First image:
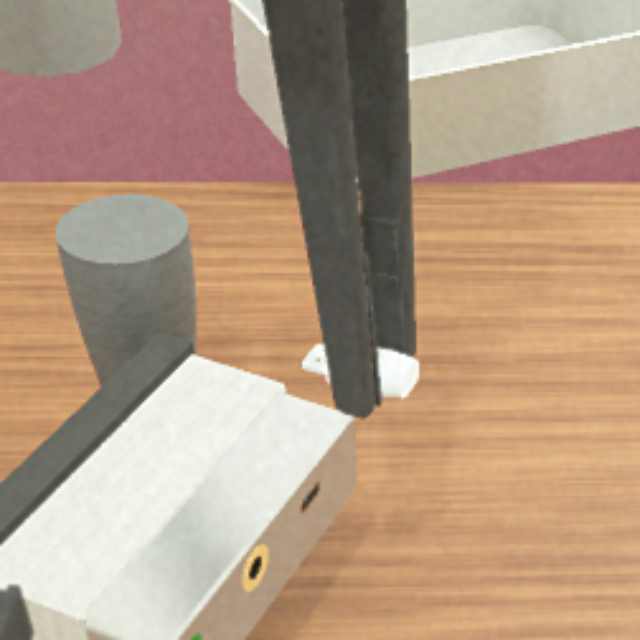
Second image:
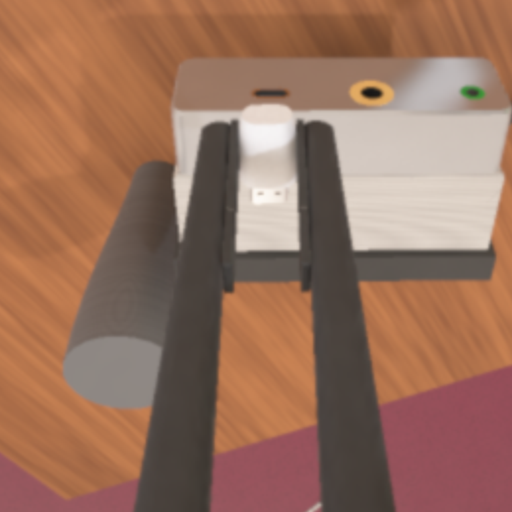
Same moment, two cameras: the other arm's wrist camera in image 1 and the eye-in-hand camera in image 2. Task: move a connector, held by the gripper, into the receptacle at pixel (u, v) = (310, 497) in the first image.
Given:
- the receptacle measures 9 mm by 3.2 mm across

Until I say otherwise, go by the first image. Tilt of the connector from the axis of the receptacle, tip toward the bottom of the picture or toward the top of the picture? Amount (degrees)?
down, 4 deg
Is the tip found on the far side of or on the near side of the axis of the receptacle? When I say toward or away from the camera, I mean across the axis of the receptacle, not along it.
near side
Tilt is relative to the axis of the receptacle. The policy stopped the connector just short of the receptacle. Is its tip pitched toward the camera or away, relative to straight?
Its tip is pitched away from the camera.
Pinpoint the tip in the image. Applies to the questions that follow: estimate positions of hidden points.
x=309, y=356
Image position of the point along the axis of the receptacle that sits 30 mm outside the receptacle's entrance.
x=418, y=534
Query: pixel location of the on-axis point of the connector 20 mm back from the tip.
x=389, y=374
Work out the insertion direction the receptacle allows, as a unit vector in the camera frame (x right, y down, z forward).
[-0.91, -0.32, 0.26]
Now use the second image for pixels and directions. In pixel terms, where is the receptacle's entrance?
x=270, y=93
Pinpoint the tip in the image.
x=269, y=199
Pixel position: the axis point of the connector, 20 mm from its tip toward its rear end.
x=267, y=132
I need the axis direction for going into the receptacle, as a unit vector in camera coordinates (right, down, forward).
[-0.01, 0.81, 0.59]
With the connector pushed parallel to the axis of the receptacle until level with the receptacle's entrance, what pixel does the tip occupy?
x=269, y=205
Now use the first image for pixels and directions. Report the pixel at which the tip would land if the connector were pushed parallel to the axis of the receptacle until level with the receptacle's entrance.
x=302, y=354
